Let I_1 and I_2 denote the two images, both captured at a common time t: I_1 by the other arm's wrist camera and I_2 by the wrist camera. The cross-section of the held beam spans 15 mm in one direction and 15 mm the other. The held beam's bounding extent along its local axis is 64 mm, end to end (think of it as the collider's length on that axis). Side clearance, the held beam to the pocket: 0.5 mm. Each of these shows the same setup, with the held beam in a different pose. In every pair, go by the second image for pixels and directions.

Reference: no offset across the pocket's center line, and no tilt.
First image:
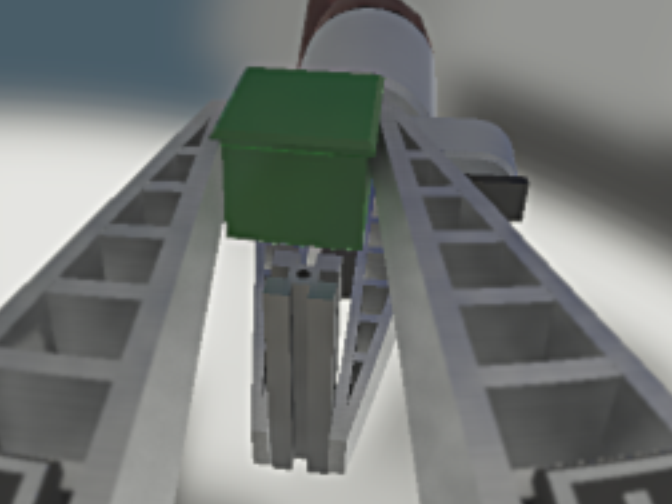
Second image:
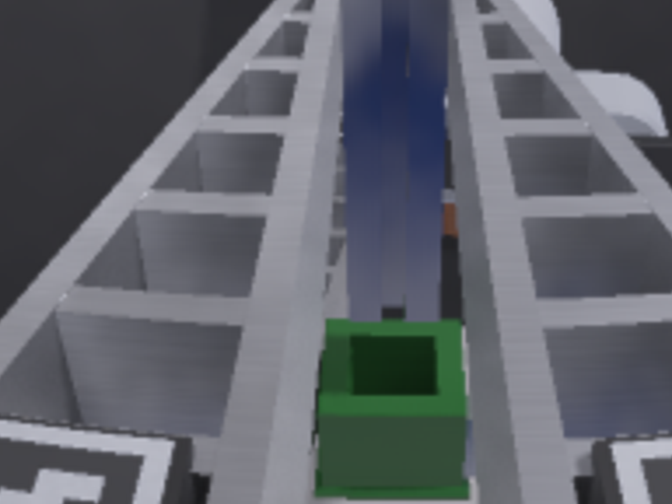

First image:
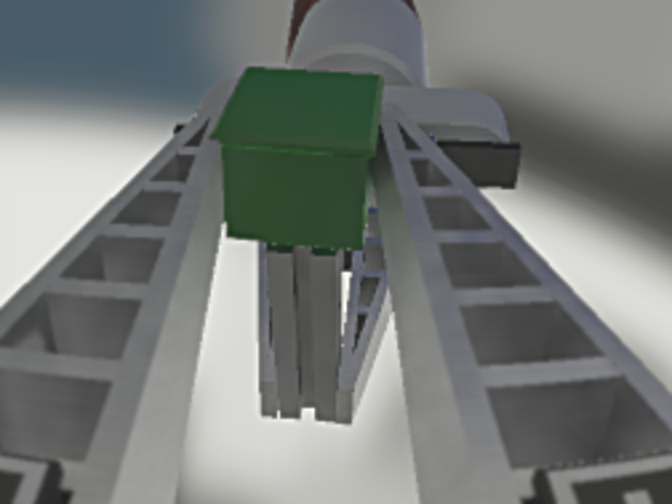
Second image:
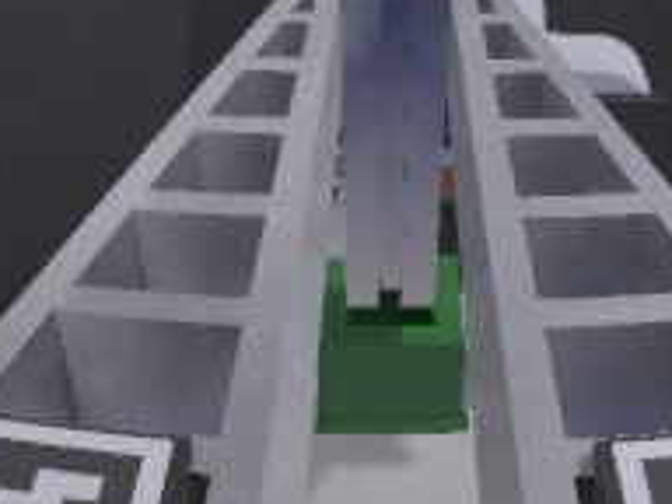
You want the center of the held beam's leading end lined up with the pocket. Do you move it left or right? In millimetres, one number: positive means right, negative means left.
0.3
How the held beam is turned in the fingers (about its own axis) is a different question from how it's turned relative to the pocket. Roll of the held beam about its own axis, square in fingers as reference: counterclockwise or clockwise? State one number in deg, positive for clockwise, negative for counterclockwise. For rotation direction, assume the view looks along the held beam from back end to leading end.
0
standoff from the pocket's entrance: 9.8 mm

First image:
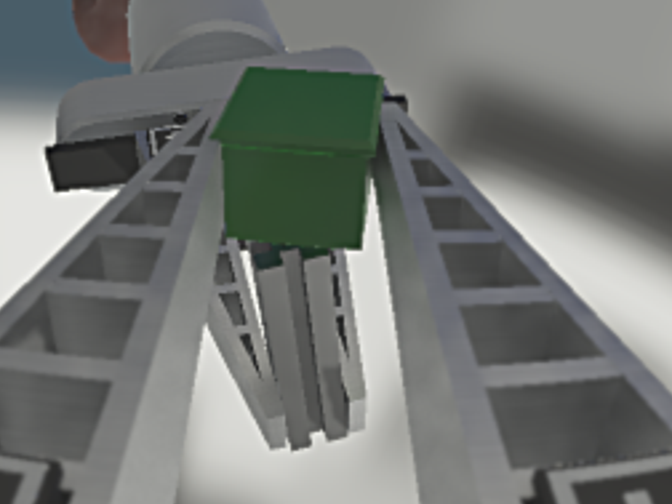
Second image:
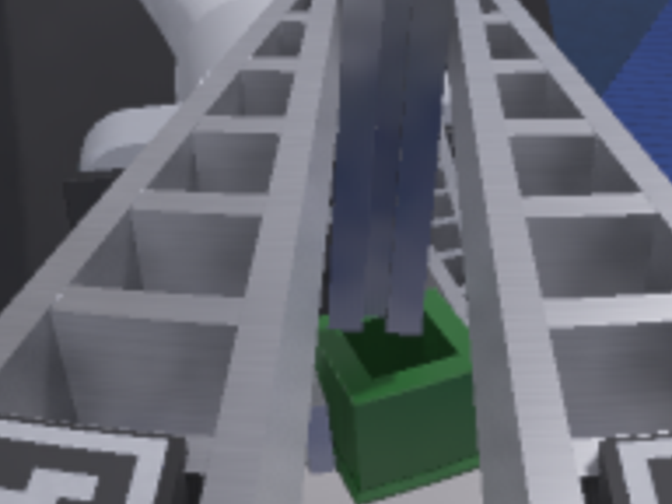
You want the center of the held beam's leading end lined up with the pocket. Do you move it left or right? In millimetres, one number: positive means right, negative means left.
3.5
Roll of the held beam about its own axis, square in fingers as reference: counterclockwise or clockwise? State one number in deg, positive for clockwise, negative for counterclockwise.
0
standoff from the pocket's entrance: 9.2 mm

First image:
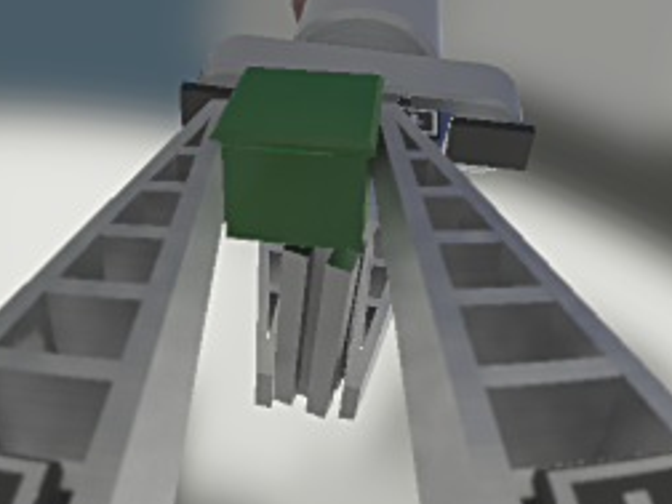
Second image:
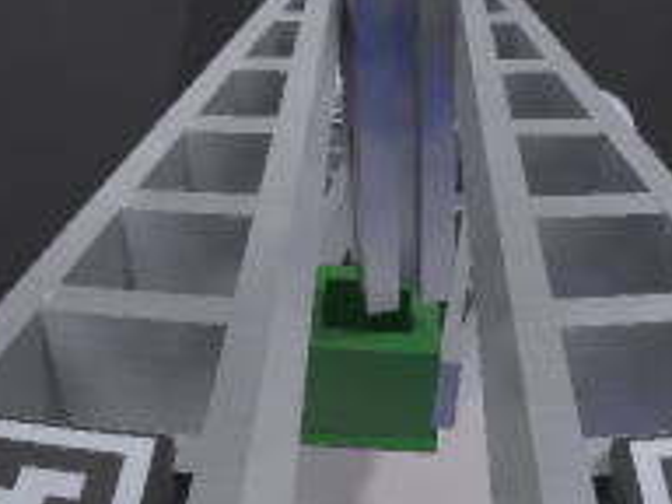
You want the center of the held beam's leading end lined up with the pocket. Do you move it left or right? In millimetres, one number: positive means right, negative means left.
-5.5
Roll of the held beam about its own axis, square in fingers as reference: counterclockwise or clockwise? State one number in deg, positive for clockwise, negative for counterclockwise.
-13
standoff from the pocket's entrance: 7.2 mm

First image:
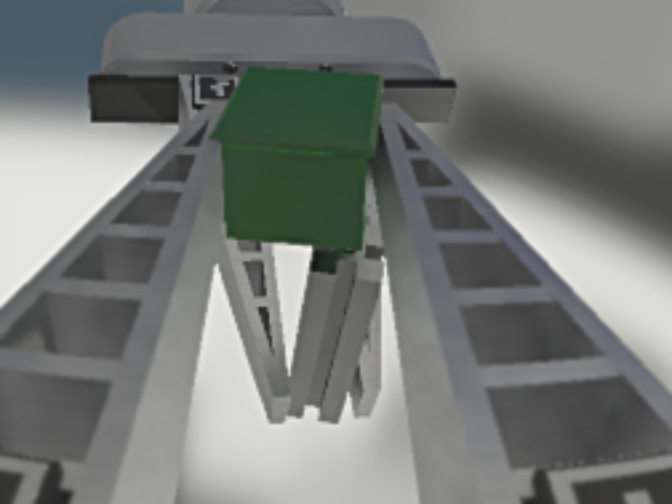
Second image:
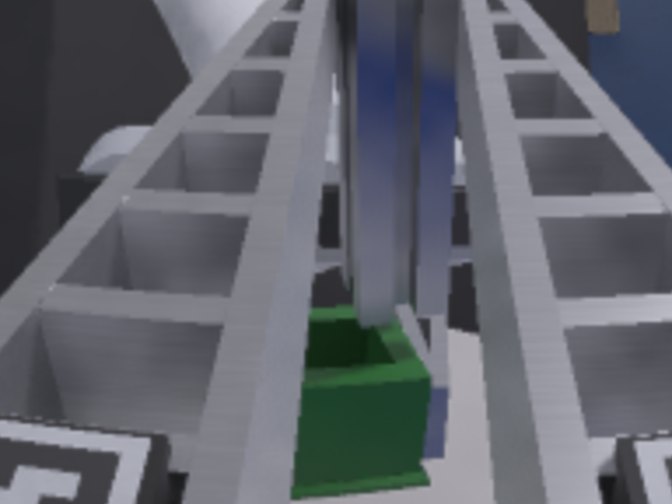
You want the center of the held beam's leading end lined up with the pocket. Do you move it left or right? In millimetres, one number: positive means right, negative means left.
-8.8
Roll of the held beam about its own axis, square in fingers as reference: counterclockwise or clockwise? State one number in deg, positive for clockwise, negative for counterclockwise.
-15
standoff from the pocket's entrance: 8.7 mm

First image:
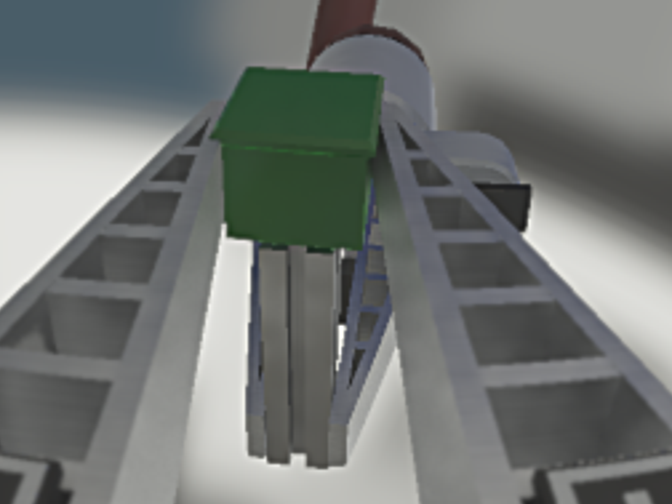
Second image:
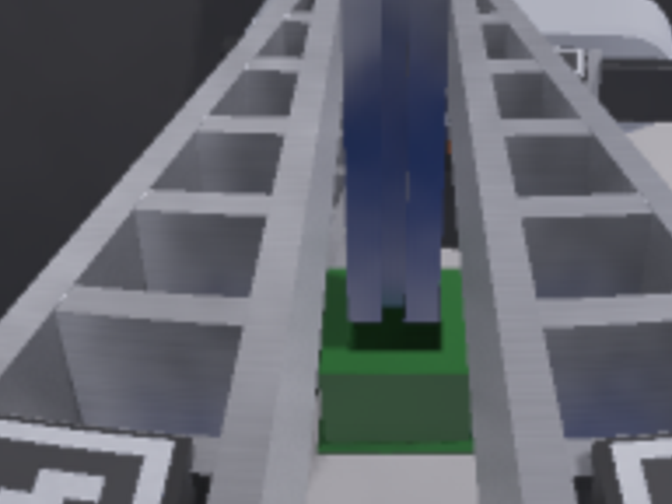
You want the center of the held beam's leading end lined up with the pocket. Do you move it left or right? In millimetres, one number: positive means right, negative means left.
0.4
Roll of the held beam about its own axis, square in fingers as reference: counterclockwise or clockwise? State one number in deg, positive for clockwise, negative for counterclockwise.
0
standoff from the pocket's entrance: 6.4 mm
